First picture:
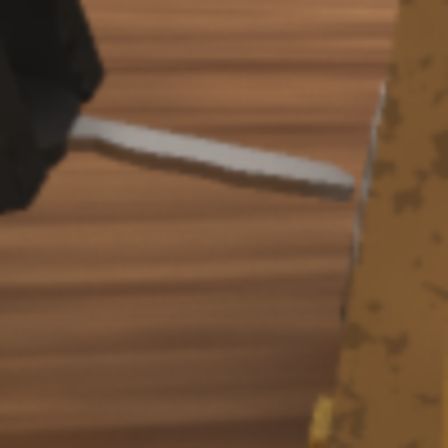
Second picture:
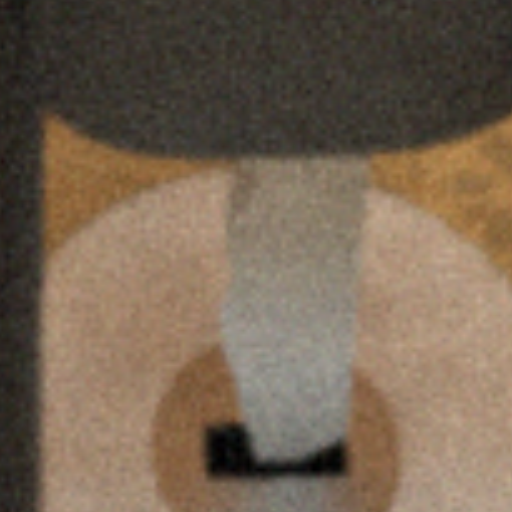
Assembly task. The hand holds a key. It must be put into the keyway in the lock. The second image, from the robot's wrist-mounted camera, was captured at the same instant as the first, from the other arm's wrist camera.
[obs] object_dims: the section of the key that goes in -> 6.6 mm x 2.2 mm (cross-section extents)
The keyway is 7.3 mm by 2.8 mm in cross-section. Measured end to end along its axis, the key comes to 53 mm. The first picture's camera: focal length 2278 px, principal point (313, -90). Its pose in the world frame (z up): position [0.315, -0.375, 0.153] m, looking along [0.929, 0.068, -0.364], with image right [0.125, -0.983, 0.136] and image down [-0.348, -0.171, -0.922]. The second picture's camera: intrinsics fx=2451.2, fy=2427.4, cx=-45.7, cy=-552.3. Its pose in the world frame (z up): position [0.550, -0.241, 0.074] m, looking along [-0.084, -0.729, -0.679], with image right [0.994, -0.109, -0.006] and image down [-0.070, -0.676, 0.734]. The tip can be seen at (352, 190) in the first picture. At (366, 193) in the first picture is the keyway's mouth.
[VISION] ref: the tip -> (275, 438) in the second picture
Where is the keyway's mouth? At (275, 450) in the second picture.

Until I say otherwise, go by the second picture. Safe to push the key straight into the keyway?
Yes. It's lined up and straight, so push it straight in.

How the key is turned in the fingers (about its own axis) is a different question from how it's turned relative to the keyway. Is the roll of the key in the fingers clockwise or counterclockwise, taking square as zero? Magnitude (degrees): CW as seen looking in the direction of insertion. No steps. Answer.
0 degrees
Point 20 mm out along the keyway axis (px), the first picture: (200, 160)
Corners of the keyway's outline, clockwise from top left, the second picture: (202, 424), (344, 420), (350, 477), (205, 480)
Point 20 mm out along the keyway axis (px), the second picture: (280, 285)
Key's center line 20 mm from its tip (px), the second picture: (281, 269)
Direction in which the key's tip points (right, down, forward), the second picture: [0.08, 0.68, 0.73]
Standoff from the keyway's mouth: 1.7 mm
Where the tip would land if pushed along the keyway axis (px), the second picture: (275, 450)
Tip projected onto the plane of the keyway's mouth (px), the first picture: (366, 193)
